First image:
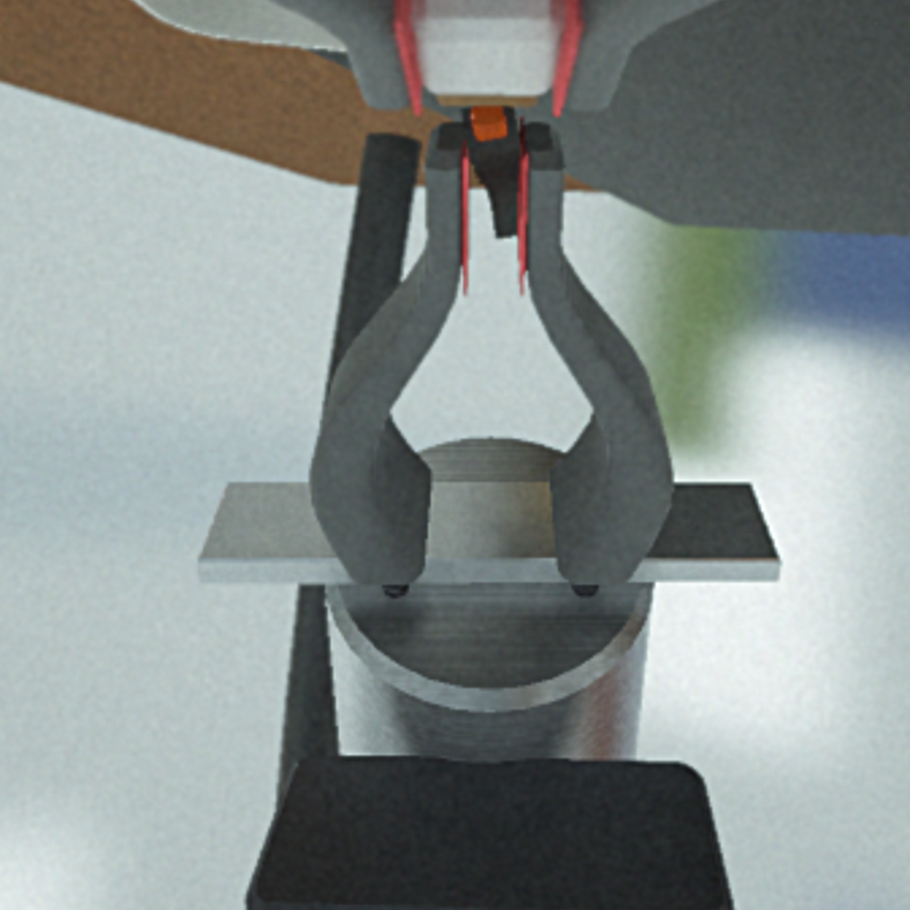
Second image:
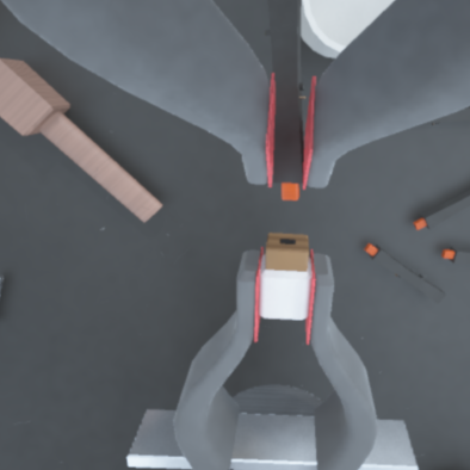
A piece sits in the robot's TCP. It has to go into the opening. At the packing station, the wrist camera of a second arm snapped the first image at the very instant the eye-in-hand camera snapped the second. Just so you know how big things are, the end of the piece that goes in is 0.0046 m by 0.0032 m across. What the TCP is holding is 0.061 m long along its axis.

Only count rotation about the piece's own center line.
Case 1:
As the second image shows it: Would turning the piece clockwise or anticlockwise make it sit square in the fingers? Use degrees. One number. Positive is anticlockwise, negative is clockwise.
8
